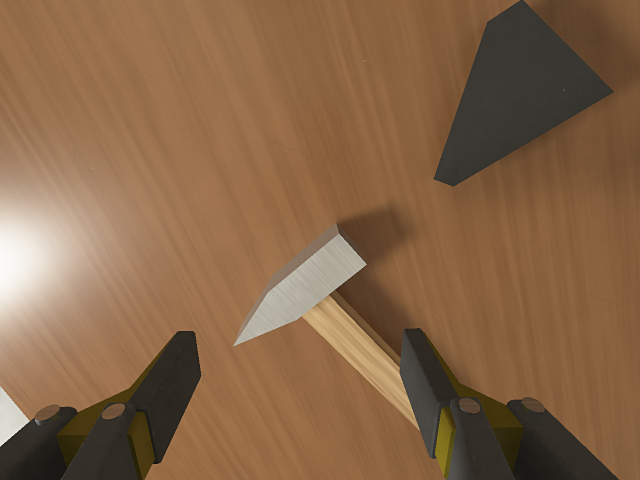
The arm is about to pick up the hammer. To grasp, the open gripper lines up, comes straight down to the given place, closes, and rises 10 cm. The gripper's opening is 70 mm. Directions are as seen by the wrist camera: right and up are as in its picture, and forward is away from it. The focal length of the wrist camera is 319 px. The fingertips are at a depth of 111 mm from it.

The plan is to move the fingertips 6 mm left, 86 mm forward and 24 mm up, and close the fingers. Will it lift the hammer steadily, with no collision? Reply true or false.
false

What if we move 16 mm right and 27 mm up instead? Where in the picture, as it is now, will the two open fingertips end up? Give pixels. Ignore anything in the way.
(245, 275) and (447, 273)

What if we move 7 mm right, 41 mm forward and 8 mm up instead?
(247, 306) and (394, 304)

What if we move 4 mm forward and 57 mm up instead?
(203, 189) and (398, 188)

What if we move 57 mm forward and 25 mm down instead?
(240, 363) and (373, 361)
